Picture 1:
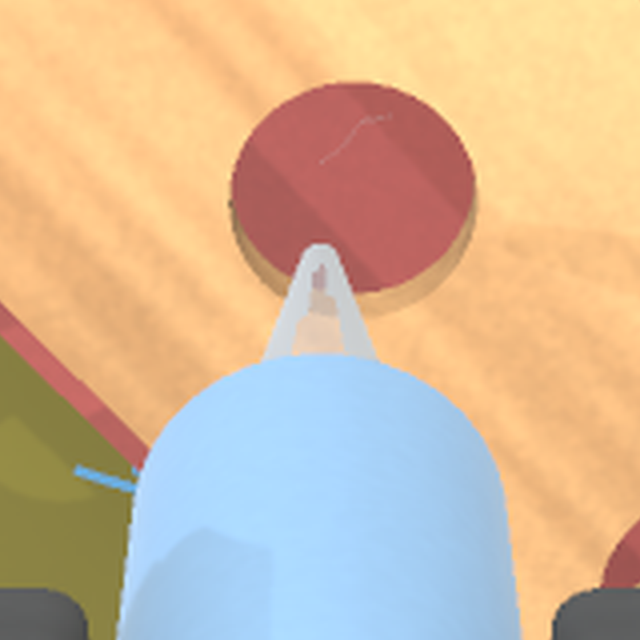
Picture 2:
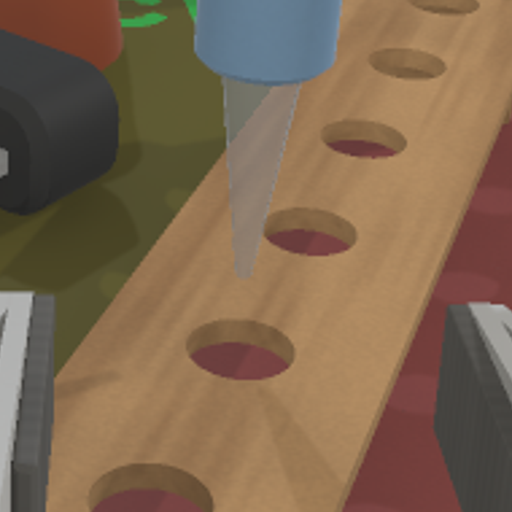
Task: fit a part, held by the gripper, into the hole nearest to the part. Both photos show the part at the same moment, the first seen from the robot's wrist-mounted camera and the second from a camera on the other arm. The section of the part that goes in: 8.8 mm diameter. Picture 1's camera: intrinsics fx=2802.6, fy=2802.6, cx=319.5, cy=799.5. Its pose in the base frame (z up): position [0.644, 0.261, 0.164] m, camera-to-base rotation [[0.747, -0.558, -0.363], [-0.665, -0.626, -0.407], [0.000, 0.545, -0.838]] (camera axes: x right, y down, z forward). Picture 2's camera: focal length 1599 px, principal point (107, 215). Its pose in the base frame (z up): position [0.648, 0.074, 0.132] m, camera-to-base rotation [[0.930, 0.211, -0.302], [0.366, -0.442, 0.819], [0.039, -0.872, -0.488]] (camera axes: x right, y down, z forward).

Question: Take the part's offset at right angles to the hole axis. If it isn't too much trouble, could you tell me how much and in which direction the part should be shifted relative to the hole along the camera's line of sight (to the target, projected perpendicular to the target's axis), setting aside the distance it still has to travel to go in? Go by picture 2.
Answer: 2 mm toward the camera
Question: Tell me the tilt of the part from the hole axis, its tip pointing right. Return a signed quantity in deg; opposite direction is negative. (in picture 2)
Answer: 0
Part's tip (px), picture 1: (320, 261)
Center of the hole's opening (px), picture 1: (353, 203)
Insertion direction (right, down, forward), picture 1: [0.00, -0.55, 0.84]
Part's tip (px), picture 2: (243, 274)
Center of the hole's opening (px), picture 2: (240, 348)
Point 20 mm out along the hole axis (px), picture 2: (255, 194)
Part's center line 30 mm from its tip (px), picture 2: (266, 26)
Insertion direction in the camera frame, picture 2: [-0.04, 0.87, 0.49]
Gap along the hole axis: 9 mm
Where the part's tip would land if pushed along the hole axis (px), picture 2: (236, 340)
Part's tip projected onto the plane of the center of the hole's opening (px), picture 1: (320, 193)
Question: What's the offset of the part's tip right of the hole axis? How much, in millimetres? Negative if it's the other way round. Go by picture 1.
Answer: -2
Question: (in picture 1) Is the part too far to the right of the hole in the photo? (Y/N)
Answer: N
